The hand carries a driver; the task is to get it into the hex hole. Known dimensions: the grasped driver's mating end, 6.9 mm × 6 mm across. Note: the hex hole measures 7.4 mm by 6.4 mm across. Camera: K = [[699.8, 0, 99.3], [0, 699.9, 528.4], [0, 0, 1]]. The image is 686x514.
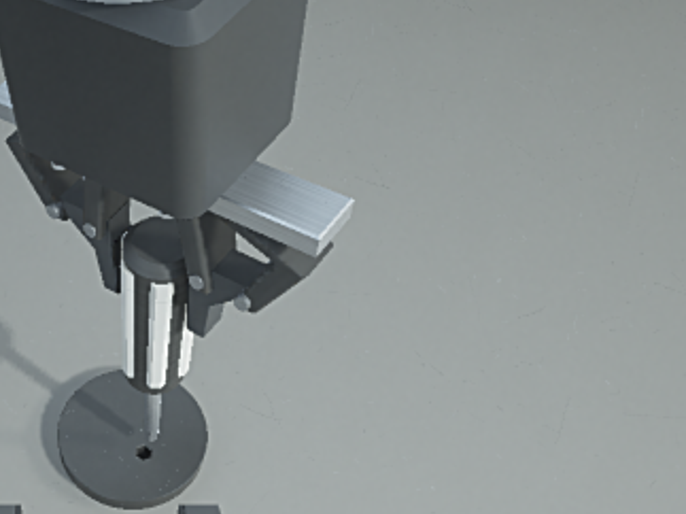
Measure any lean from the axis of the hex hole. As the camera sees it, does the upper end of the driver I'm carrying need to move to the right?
Yes
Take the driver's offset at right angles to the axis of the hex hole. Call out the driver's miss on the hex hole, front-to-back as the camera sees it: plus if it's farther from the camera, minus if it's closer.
+3.5 mm
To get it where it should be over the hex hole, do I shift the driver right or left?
left
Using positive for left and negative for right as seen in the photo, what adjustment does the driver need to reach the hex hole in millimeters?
+2.3 mm
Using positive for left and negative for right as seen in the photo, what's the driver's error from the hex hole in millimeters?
-2.3 mm
